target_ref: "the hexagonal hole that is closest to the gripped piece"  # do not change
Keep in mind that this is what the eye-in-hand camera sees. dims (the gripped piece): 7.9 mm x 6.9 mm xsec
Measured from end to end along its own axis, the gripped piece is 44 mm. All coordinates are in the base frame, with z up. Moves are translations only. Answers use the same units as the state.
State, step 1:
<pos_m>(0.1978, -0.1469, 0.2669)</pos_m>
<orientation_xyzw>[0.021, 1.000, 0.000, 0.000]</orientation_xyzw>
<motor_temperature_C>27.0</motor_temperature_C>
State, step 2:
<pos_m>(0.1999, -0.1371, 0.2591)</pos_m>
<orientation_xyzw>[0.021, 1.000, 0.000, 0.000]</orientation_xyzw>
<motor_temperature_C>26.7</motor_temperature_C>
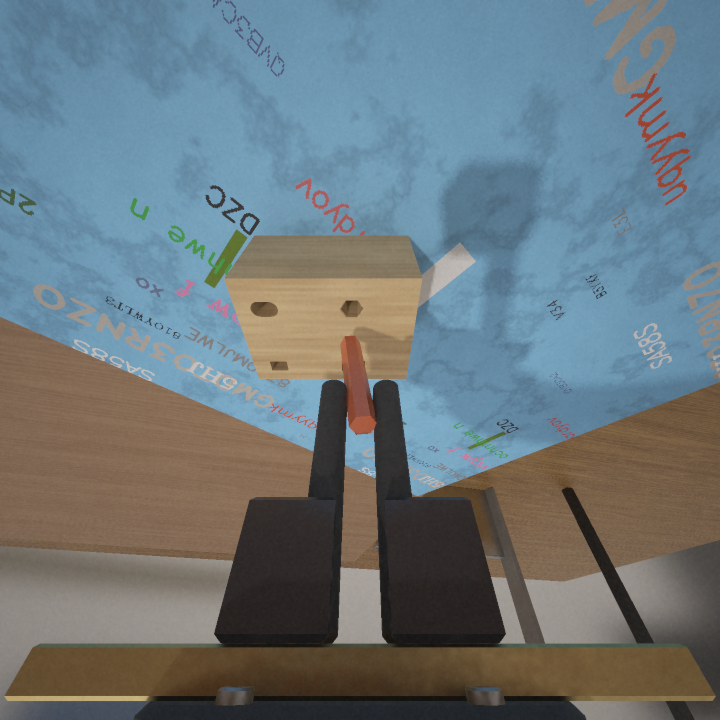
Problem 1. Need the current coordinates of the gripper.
(0.1999, -0.1371, 0.2591)
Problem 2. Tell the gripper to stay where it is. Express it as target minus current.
(0.0000, 0.0000, 0.0000)
